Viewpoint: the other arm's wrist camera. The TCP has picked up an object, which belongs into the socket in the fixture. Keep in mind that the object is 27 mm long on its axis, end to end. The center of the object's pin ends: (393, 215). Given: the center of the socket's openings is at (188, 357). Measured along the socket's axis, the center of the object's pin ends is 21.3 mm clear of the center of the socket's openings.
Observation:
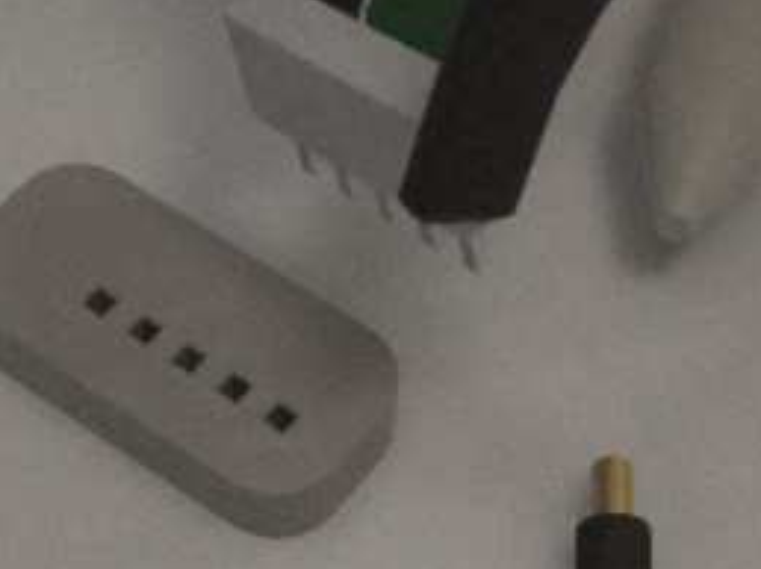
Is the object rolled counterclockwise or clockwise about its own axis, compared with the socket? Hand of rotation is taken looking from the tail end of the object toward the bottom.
clockwise

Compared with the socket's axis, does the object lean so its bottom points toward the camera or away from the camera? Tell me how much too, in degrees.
10° toward

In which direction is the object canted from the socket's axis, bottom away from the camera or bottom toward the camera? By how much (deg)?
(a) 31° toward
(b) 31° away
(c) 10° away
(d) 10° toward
d

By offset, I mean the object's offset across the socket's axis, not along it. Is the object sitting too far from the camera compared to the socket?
Yes

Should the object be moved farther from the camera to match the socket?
No

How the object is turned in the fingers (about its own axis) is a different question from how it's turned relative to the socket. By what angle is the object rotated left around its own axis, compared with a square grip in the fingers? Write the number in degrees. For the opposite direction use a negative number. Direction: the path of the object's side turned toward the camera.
-18
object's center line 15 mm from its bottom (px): (372, 127)
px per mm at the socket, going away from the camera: 6.0
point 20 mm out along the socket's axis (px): (181, 270)
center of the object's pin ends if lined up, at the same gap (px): (180, 264)
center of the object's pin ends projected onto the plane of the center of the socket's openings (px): (388, 310)
